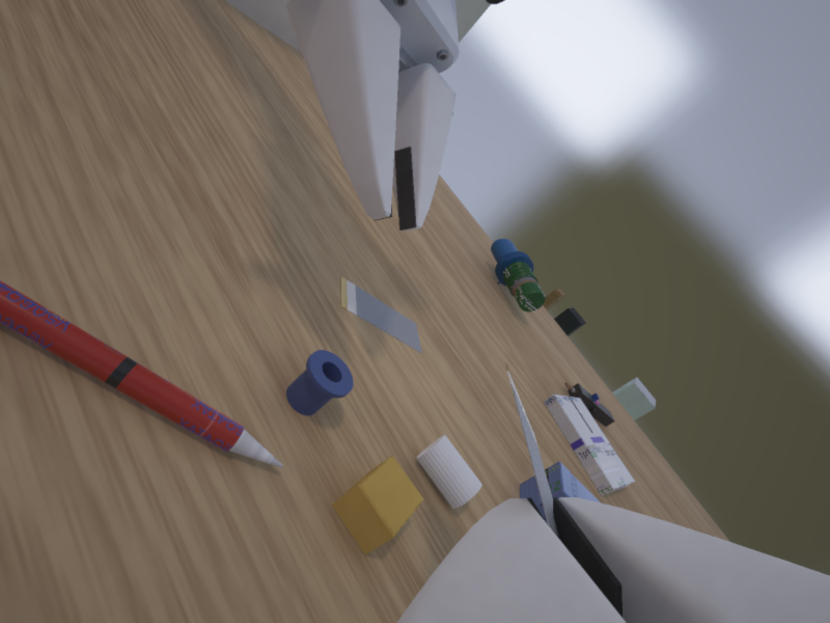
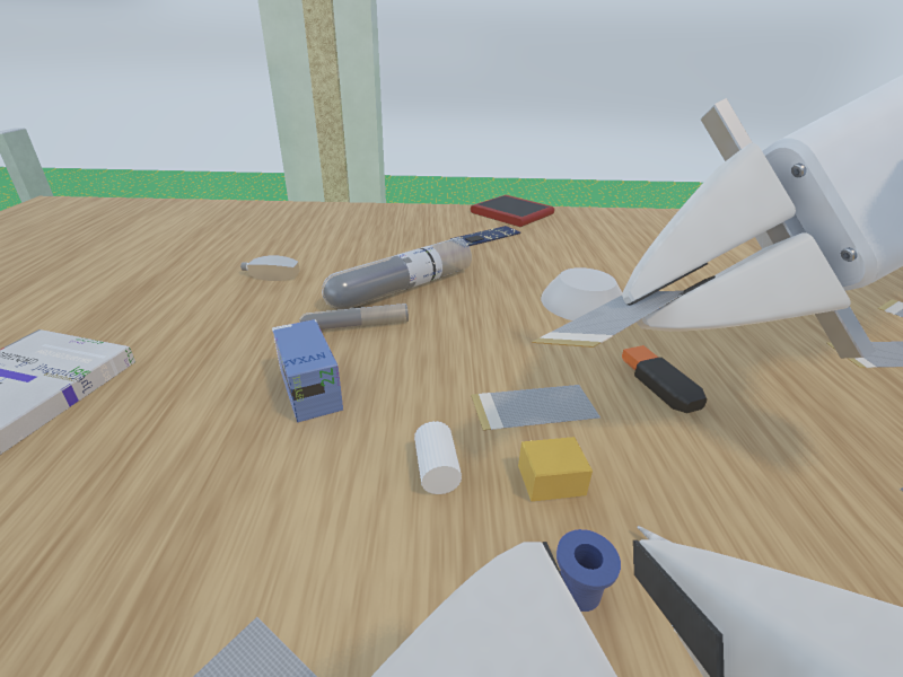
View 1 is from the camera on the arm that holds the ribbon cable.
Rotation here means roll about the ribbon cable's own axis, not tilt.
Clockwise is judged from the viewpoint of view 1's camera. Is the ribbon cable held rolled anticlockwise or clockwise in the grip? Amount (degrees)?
Anticlockwise, 21°

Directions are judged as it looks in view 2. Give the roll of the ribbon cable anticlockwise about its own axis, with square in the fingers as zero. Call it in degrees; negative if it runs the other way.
-21

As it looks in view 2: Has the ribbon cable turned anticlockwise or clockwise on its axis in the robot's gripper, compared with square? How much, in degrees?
Clockwise, 21°

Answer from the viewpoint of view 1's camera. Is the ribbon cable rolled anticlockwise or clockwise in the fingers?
Anticlockwise
